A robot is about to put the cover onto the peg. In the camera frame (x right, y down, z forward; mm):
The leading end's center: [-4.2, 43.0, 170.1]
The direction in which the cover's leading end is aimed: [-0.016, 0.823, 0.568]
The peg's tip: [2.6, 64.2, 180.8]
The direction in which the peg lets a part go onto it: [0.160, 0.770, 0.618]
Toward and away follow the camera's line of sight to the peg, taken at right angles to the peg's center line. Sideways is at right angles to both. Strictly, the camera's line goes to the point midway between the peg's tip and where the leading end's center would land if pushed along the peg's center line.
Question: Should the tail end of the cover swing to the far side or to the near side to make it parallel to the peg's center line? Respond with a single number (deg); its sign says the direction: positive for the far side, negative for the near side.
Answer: -2

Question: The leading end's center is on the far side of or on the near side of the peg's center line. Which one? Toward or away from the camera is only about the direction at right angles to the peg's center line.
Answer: far side

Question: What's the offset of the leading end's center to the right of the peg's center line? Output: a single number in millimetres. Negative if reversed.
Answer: -2

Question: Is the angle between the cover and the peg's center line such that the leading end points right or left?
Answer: left
